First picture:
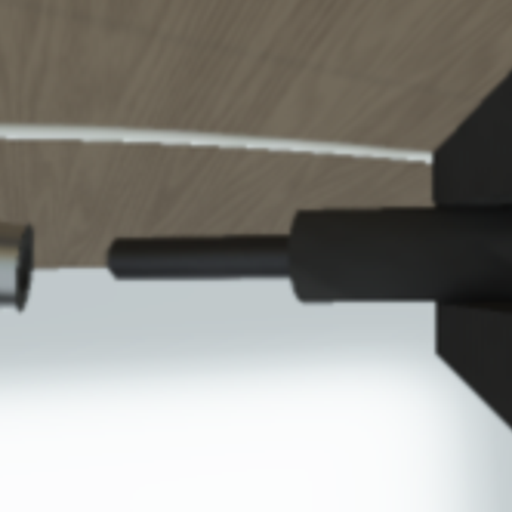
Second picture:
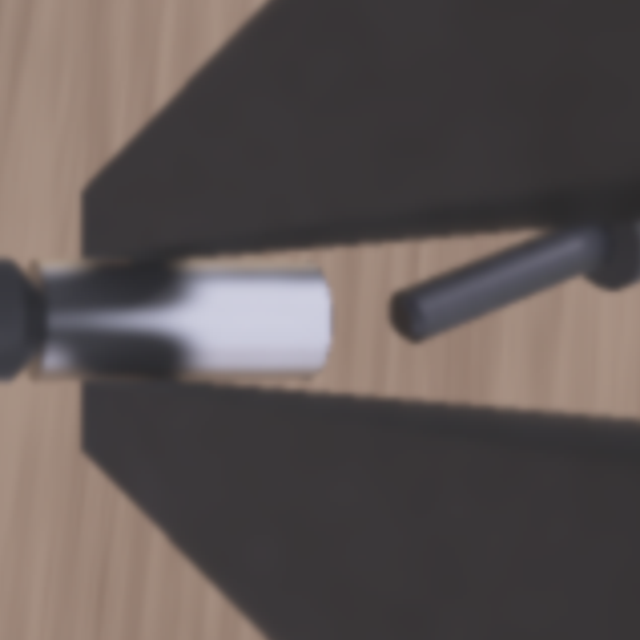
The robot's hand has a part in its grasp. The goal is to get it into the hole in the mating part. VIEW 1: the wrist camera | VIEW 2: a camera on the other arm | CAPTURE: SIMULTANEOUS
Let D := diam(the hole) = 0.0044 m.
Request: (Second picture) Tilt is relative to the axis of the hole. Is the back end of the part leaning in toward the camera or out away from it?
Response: away
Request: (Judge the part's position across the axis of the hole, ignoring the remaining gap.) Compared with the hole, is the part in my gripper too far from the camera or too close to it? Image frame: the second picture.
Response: It's too far from the camera.
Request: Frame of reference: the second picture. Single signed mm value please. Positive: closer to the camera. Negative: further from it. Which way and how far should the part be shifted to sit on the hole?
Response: 1.6
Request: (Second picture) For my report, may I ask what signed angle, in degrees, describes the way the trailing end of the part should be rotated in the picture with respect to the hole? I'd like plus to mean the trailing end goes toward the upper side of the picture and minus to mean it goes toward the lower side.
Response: -19.3°
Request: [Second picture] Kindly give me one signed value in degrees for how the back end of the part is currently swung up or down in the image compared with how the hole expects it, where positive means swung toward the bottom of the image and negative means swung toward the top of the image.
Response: -19.3°
